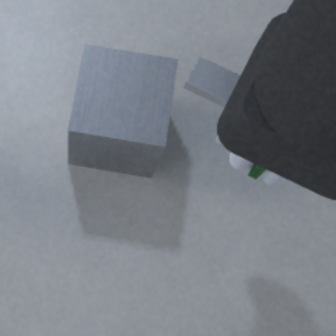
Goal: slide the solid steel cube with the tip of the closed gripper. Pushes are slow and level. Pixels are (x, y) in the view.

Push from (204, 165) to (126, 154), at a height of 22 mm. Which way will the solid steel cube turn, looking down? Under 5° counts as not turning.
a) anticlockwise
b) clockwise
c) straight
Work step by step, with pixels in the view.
In the view, it goes mostly left.
The center of mass is at (119, 114).
The push's line passes below the center of mass.
Pushing left, below the center of mass, turns it clockwise.
Answer: b
